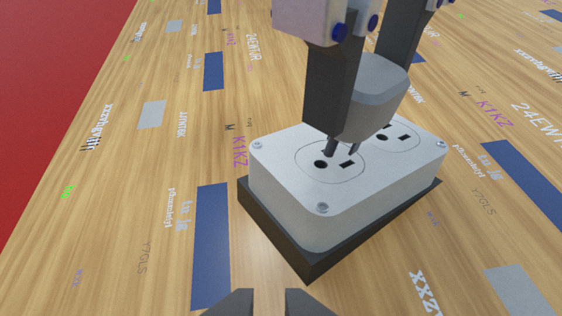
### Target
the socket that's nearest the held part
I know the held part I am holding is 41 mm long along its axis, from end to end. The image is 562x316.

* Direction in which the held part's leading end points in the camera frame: [-0.19, 0.70, 0.69]

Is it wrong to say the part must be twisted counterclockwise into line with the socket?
Yes

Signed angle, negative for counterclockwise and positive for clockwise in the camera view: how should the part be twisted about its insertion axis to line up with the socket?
11°
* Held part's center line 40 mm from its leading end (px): [368, 72]

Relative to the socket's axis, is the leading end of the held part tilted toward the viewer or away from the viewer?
Away

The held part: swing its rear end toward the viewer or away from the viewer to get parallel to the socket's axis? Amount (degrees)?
Away, 4 degrees
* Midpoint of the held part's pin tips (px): [335, 149]
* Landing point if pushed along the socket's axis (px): [332, 161]
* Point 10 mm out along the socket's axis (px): [333, 143]
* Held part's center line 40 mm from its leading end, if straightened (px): [354, 66]
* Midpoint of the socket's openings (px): [329, 160]

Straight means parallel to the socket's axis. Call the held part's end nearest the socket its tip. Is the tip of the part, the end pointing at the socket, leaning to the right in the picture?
No

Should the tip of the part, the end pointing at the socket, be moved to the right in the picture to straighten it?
Yes

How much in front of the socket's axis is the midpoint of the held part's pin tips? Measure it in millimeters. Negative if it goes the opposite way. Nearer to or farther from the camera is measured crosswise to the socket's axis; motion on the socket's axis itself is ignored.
+0.4
